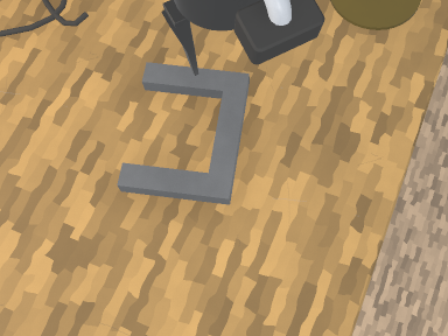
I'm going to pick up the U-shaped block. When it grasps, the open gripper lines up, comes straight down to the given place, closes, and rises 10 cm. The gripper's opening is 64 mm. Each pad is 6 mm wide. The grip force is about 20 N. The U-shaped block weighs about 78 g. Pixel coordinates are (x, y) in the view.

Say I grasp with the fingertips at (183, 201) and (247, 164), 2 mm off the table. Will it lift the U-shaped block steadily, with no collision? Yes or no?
No
